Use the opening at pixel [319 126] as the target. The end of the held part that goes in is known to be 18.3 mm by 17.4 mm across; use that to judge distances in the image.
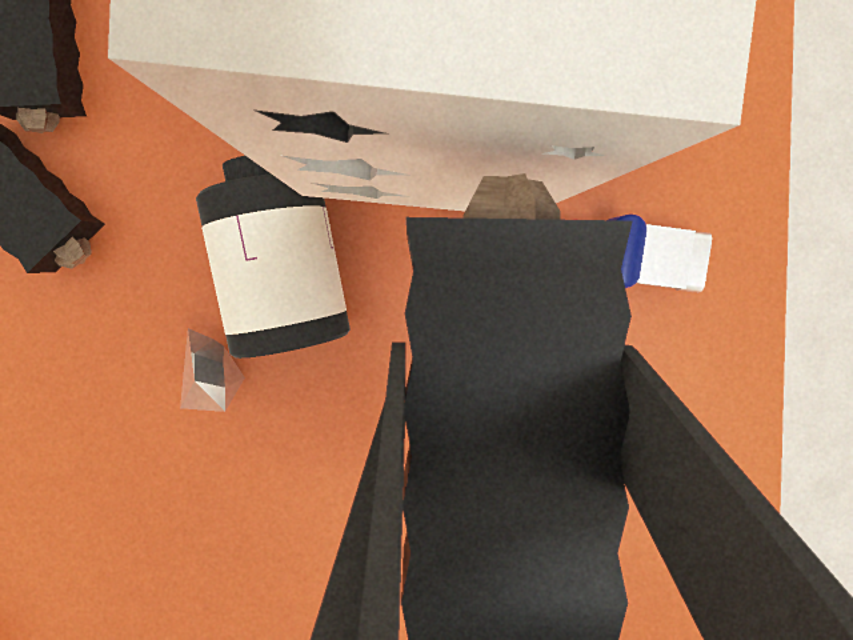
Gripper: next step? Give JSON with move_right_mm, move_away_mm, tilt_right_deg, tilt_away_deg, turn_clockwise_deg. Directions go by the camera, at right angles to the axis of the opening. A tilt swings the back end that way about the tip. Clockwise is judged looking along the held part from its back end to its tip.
{"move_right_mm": -34.1, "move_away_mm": -4.5, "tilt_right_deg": -4, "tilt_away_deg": 5, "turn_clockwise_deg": 1}
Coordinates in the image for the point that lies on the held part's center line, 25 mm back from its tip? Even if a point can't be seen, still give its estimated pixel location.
(507, 318)
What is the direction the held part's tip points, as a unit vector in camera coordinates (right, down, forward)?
[0.01, -1.00, 0.00]
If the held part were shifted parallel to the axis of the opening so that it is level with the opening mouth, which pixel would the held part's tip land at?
(511, 151)
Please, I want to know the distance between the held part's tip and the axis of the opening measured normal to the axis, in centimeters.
3.4
